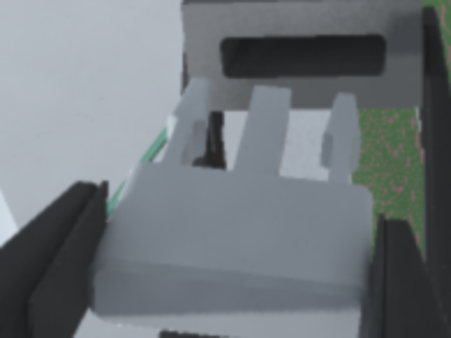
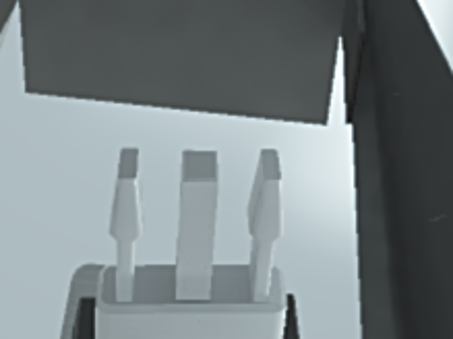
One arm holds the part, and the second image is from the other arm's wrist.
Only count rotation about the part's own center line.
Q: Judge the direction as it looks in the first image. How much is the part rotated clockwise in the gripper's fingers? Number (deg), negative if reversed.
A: 0.1
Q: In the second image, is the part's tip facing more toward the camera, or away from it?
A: toward
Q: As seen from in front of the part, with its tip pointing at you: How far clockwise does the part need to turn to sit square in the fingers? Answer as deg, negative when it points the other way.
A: 0.1
